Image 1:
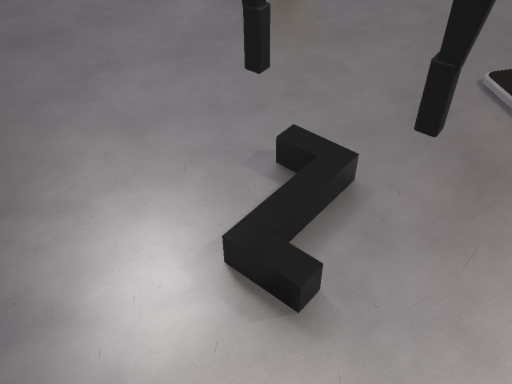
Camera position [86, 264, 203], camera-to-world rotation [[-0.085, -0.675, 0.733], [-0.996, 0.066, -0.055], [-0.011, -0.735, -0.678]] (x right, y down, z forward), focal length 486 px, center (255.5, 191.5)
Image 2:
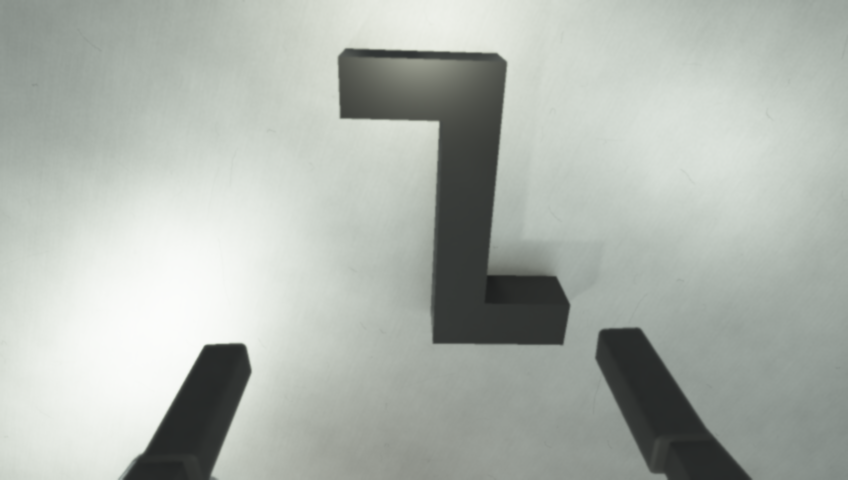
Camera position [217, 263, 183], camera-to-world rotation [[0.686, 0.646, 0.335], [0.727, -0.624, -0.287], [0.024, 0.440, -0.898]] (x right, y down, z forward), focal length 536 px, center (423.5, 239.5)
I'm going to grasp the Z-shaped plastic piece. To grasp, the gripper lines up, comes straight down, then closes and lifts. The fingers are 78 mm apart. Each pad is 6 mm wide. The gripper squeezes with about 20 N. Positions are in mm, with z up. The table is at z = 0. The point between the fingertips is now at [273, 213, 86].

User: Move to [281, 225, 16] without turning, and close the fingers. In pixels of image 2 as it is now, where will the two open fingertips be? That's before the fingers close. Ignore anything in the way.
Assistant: [347, 220] and [575, 212]

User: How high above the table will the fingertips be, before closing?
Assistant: 16 mm

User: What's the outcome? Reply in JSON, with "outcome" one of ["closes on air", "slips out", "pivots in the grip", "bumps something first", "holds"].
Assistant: {"outcome": "holds"}

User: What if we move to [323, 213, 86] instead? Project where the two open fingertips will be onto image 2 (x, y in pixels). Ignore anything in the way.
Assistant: [405, 469] and [708, 457]

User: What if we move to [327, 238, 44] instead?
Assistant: [472, 325] and [718, 315]
